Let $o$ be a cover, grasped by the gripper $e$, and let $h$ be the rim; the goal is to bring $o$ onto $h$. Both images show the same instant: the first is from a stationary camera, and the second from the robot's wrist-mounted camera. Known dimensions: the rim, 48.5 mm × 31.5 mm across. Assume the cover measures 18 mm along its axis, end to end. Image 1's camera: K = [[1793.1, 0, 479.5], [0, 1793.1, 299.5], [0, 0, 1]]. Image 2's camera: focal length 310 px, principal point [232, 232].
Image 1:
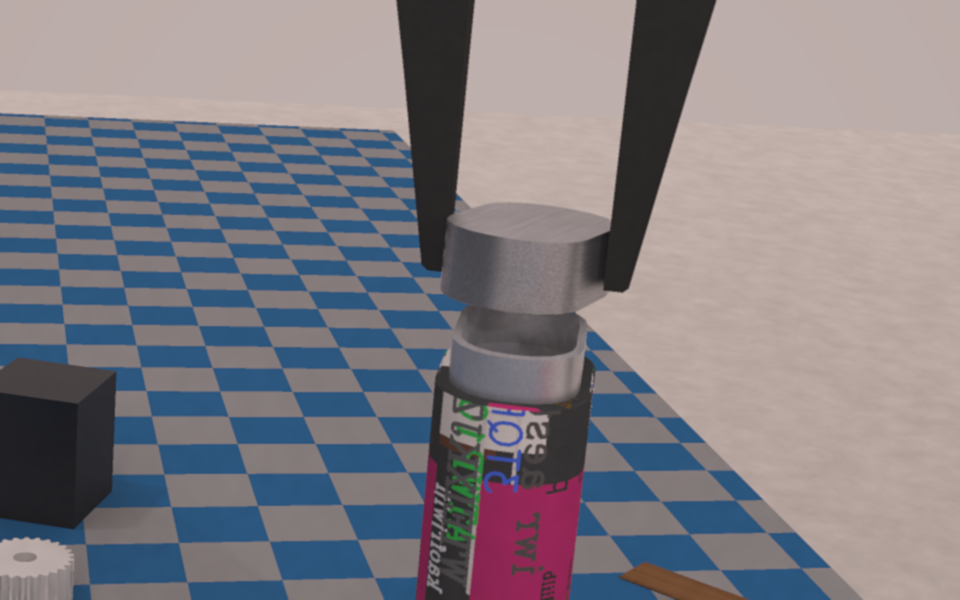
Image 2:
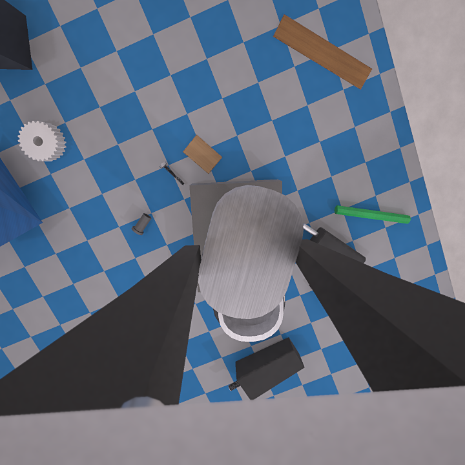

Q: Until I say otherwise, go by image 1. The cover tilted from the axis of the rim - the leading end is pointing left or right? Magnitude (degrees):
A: 1 deg left
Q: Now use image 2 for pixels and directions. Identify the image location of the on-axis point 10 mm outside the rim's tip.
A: [252, 305]
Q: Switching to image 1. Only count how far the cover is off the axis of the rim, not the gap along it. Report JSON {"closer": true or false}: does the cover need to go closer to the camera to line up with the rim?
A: {"closer": true}
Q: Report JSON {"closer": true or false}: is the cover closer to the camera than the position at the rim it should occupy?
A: {"closer": false}
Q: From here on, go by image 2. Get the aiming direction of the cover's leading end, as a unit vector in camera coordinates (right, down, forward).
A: [-0.05, -0.18, 0.98]
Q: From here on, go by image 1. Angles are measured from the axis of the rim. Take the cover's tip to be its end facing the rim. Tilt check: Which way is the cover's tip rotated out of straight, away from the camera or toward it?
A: The tip is rotated 3° toward the camera.
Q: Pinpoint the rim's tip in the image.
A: [521, 329]
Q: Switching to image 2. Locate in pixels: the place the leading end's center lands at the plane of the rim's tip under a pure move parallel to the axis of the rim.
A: [245, 243]
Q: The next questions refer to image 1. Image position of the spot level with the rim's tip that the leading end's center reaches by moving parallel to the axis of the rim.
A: [524, 300]
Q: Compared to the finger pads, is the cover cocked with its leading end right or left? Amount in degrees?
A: 1 deg left
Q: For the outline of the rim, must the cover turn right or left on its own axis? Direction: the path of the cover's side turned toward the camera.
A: right
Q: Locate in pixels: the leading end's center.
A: [525, 290]
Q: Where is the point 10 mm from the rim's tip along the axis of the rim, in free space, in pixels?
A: [525, 289]
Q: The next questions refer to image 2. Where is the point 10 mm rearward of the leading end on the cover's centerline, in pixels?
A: [248, 250]
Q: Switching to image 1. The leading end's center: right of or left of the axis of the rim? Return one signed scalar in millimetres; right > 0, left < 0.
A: 0.0
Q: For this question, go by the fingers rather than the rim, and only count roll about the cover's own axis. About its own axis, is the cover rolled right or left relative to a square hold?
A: left
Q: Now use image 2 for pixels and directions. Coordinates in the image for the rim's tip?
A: [250, 296]
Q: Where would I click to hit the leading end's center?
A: [246, 245]
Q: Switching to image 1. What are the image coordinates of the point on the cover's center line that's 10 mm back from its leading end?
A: [530, 252]
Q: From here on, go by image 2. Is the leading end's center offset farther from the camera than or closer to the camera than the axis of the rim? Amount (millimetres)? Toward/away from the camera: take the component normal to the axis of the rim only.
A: 25.7 mm closer
